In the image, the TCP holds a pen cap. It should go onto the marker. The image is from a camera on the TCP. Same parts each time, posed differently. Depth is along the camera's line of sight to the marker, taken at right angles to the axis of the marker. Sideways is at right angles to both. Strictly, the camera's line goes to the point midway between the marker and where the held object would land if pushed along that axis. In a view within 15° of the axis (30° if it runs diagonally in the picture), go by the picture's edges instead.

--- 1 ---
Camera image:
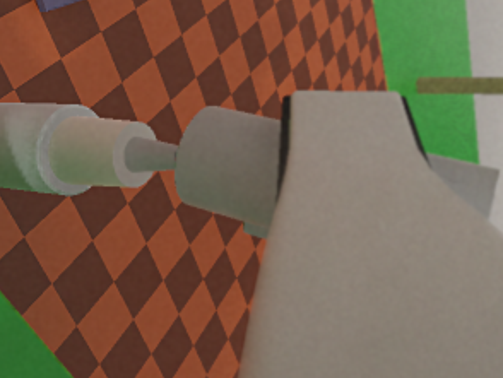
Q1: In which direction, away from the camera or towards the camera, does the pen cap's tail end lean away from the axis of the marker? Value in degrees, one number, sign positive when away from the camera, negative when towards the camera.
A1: 7
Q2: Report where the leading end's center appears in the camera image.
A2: (202,155)

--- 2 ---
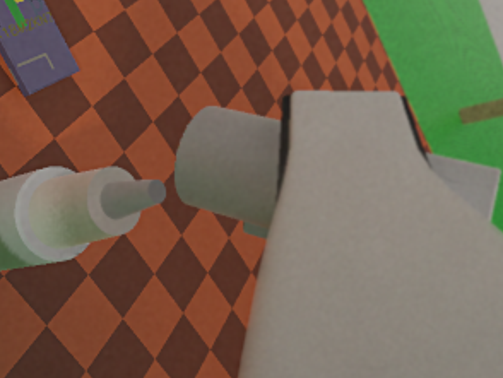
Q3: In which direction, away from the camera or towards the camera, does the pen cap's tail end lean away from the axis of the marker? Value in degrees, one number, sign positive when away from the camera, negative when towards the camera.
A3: 9
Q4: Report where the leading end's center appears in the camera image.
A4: (202,155)

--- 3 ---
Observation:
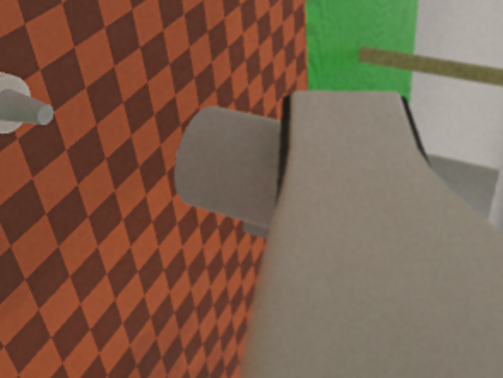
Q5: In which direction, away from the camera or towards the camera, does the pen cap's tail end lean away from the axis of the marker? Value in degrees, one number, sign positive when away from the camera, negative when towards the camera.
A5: 0
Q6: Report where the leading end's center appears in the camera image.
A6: (202,155)

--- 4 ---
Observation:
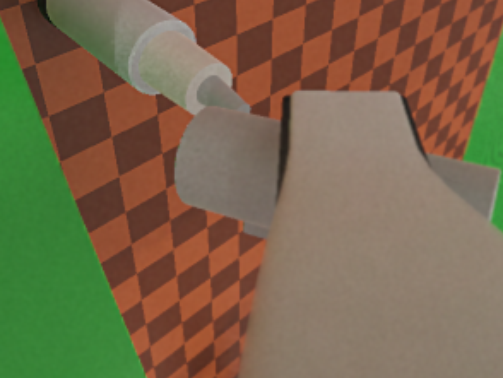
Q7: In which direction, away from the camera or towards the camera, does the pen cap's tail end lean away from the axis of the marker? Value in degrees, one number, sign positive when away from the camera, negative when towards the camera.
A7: 8
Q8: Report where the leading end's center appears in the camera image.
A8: (202,155)

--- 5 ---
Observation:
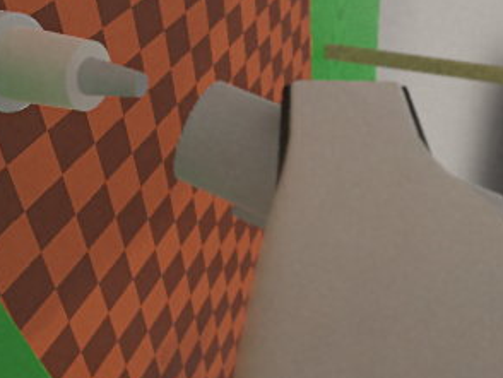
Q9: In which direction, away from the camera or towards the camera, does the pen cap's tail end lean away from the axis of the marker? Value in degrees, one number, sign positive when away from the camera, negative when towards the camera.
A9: 9
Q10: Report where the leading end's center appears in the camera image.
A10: (199,129)

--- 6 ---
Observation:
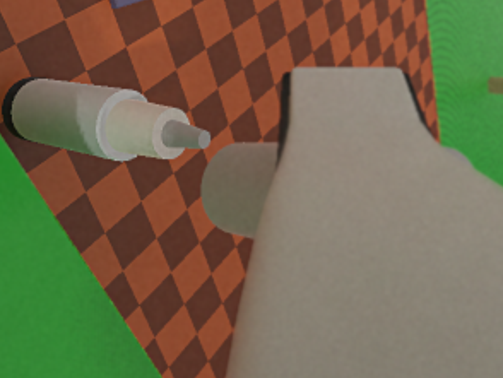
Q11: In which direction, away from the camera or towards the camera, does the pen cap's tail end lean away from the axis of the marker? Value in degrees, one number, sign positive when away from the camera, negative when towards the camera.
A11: -19
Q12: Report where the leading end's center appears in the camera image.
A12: (240,187)

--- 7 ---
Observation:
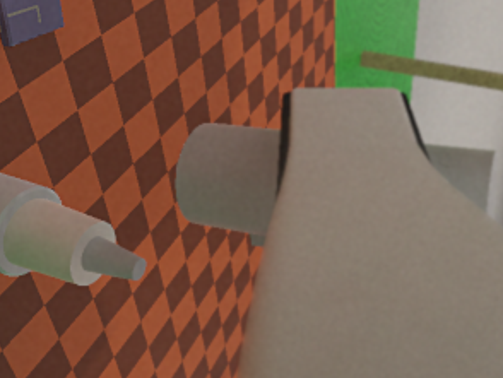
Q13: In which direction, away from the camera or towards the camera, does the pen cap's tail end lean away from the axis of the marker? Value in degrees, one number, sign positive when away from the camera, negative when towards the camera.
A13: -4
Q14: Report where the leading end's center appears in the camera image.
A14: (203,172)
